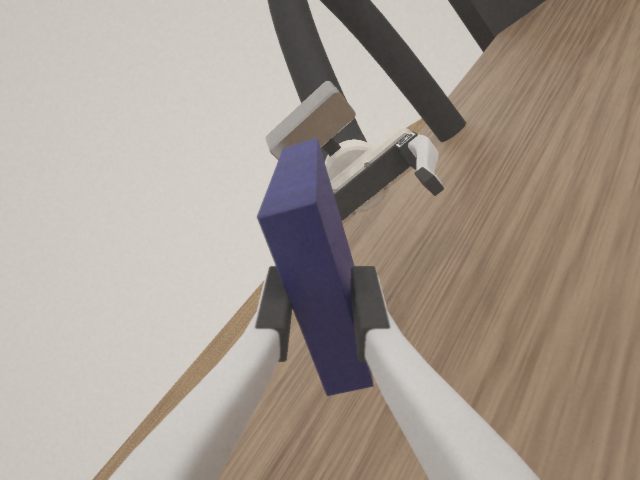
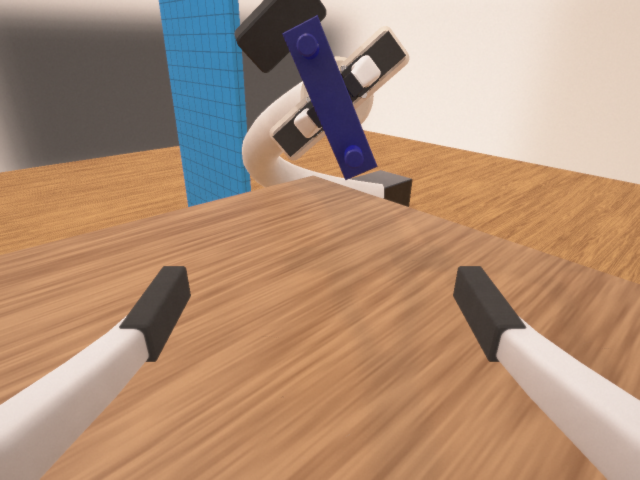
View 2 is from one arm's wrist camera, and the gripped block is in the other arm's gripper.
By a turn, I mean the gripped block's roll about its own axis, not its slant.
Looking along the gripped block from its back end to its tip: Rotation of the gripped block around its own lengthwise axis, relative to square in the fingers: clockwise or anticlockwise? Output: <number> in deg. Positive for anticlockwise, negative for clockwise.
16

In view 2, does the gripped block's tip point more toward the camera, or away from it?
toward
